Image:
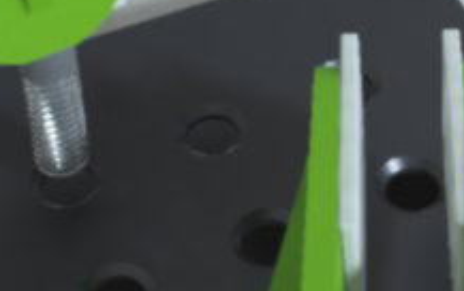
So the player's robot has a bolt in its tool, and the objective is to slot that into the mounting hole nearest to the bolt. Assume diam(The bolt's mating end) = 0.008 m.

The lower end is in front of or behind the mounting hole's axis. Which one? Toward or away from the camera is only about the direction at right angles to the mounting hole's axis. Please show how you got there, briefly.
Lower end at [62, 160], mounting hole at [67, 179]
Gap along the axis ≈ 2.5 mm
Pushed straight in, it lands at [65, 170]
Its miss has a component of 8.5 px away from the viewer
Scale that way ≈ 4.99 px/mm
Offset = 8.5 / 4.99 = 1.7 mm
Answer: behind
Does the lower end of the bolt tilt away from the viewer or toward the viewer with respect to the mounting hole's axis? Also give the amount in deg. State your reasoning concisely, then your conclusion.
Lower end at [62, 160]
10 mm back along its center line: [55, 109]
If it were straight, that would be at [51, 115]
The difference has a component of 4.2 px away from the viewer
At about 4.99 px/mm, that's 4.2 / 4.99 = 0.8 mm
Its top leans asin(0.8 / 10) = 5° that way, so its lower end points toward the viewer
Answer: toward, 5°
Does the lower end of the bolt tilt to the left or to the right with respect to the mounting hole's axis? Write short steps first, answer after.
Lower end at [62, 160]
10 mm back along its center line: [55, 109]
If it were straight, that would be at [51, 115]
The difference has a component of 5.2 px to the right
At about 7.12 px/mm, that's 5.2 / 7.12 = 0.7 mm
Its top leans asin(0.7 / 10) = 4° that way, so its lower end points to the left
Answer: left
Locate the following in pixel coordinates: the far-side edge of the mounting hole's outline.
[61, 158]
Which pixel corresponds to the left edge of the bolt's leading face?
[36, 165]
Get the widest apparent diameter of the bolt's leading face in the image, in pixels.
53 px
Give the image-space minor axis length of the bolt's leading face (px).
35 px
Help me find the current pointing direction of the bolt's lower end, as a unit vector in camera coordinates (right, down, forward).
[-0.05, 0.76, 0.65]
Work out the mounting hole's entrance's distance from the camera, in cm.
20.5 cm
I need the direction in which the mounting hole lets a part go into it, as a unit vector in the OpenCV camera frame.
[-0.01, 0.69, 0.73]
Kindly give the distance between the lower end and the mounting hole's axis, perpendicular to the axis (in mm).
1.7 mm
